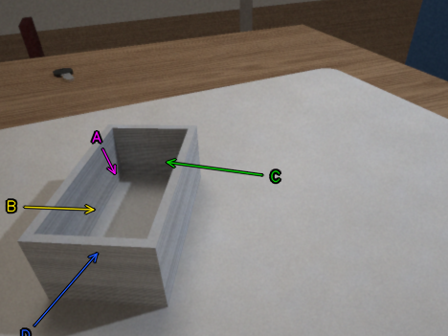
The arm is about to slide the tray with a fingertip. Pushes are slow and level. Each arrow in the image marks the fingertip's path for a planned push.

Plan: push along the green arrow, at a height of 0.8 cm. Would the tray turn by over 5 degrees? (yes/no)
yes
